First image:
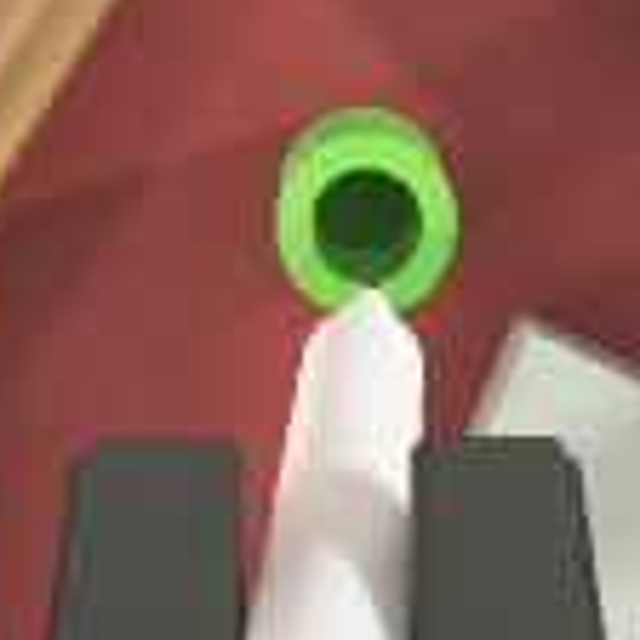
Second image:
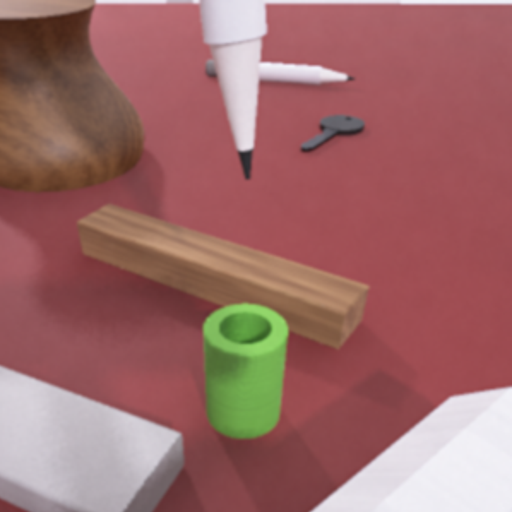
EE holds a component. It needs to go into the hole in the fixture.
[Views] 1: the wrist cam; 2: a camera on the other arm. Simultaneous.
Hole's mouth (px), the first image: (366, 225)
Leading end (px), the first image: (372, 286)
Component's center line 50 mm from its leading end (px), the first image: (348, 487)
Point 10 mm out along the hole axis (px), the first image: (368, 239)
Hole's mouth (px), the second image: (245, 327)
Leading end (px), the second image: (247, 179)
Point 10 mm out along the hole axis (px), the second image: (246, 292)
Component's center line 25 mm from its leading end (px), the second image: (233, 22)
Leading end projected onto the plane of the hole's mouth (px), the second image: (243, 327)
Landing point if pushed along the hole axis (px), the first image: (366, 228)

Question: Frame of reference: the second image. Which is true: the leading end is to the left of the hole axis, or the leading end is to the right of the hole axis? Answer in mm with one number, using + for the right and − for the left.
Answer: -0.4

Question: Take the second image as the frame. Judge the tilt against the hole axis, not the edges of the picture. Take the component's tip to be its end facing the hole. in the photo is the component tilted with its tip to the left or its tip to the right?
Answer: right

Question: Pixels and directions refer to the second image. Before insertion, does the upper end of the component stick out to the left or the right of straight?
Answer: left

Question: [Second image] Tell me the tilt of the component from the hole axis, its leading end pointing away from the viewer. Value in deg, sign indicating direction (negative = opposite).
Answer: -3
